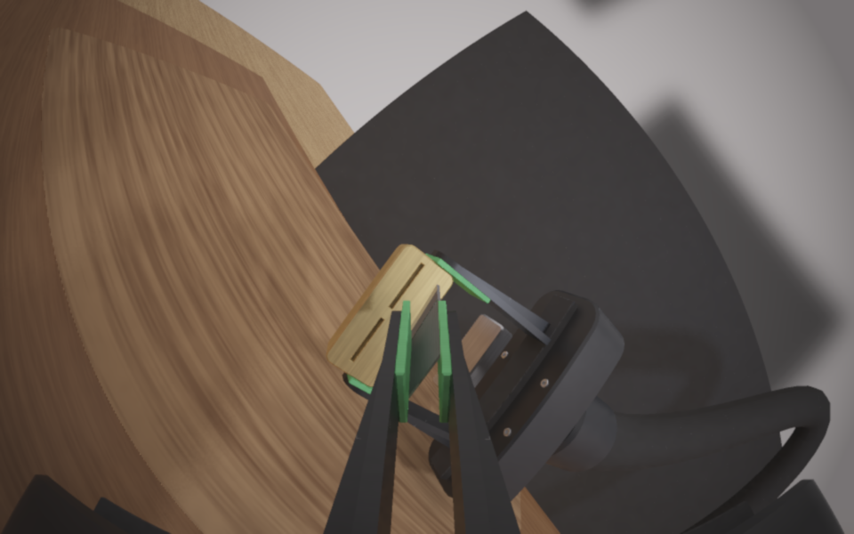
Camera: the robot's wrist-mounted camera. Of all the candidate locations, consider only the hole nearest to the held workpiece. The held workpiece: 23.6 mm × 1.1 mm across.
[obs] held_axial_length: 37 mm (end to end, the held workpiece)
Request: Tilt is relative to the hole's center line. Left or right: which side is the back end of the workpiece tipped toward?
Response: Left
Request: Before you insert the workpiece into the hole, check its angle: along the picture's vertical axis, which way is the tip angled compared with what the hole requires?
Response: Up
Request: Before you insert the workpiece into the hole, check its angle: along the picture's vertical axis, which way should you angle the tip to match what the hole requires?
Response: Down
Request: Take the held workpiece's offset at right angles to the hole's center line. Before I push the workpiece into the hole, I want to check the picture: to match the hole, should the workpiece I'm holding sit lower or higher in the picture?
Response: higher
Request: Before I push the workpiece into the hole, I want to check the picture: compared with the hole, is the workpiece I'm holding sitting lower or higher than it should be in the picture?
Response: lower
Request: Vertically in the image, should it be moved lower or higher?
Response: Higher
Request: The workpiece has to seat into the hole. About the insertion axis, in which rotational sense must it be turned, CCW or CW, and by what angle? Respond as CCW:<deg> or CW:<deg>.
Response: CW:12
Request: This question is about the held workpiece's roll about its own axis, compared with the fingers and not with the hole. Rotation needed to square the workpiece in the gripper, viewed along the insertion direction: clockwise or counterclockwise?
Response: Counterclockwise
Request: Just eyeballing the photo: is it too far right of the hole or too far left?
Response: It's too far right.
